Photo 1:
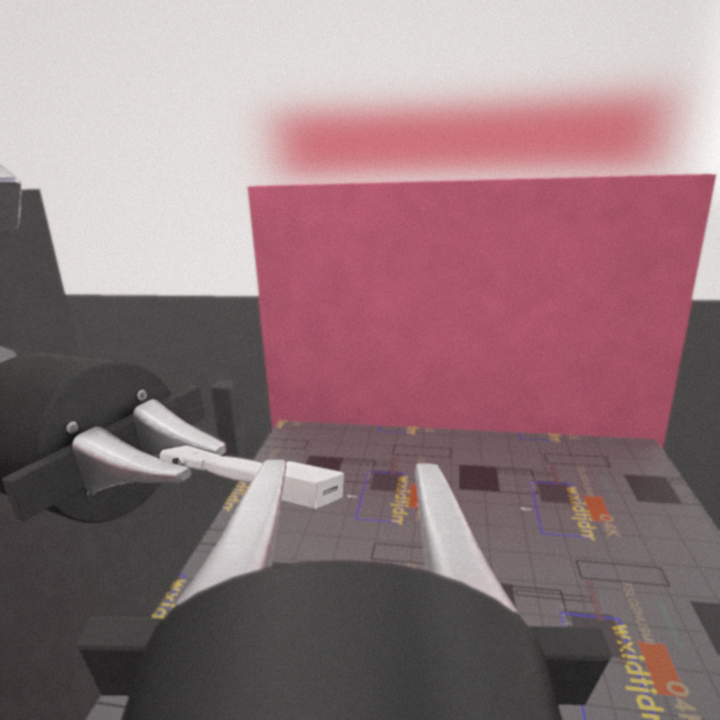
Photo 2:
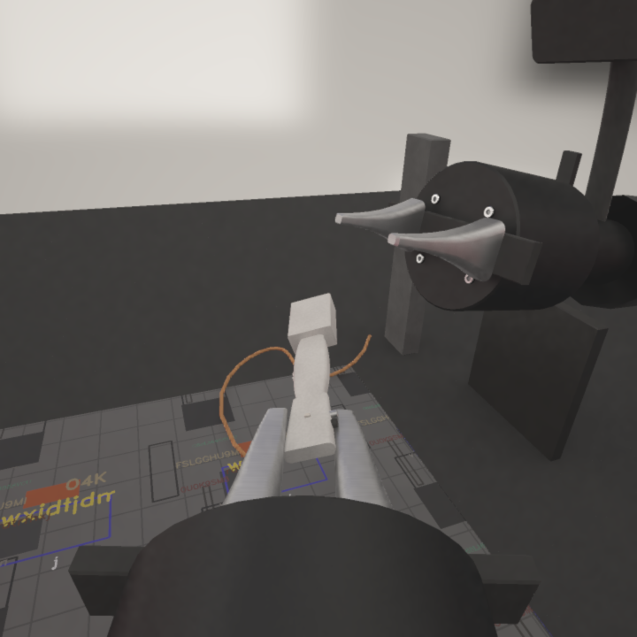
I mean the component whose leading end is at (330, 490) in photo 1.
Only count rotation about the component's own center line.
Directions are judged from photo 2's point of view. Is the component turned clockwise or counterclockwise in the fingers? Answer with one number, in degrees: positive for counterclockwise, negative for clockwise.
19

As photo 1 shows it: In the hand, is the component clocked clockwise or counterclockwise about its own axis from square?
Clockwise
